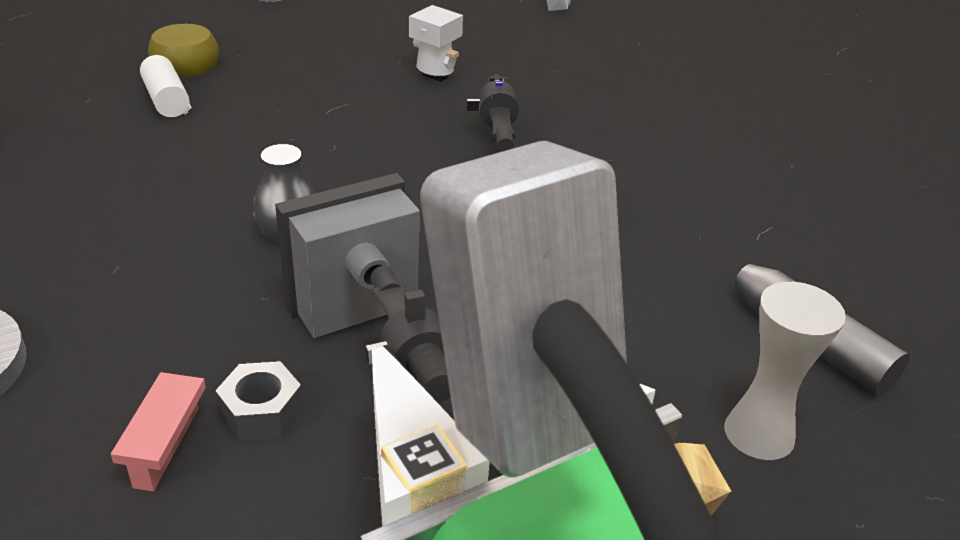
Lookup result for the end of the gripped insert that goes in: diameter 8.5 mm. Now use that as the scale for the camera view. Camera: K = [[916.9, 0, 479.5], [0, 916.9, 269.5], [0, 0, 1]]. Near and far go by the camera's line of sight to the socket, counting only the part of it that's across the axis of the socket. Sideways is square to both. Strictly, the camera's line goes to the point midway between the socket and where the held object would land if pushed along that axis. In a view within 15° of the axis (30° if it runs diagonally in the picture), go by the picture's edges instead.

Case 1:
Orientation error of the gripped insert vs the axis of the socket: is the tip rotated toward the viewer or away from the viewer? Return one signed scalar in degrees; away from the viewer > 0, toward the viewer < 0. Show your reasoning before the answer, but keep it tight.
If it were straight, the gripped insert would be seen about 44° from end-on
It's seen about 37° from end-on
Its back end leans 44 - 37 = 7° toward the viewer, so its tip points away from the viewer
Answer: +7

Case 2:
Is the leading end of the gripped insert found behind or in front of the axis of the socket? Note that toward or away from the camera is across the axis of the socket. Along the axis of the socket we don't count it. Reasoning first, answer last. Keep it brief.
Tip at (381, 275), socket at (374, 274)
Gap along the axis ≈ 9.2 mm
Pushed straight in, it lands at (371, 261)
Its miss has a component of 12.6 px toward the viewer
Scale that way ≈ 1.94 px/mm
Offset = 12.6 / 1.94 = 6.5 mm
Answer: In front

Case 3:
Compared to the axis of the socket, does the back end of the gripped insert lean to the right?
No

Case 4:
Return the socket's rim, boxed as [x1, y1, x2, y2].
[363, 264, 385, 284]

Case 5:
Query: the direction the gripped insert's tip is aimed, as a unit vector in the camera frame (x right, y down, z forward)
[-0.36, -0.53, 0.77]

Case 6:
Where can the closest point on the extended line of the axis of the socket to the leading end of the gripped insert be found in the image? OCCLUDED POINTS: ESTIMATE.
(385, 288)

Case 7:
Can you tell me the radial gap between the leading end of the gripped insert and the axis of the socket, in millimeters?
6.7
